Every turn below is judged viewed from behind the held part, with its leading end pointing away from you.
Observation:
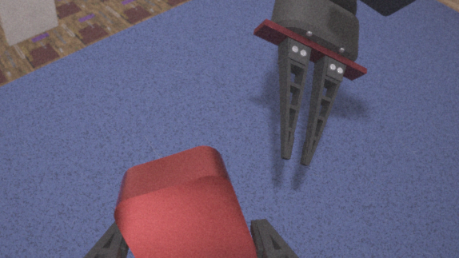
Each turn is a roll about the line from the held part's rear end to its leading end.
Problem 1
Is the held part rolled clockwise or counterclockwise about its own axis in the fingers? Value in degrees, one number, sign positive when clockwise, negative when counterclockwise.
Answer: -19

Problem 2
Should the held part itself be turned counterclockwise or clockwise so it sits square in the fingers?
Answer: Clockwise
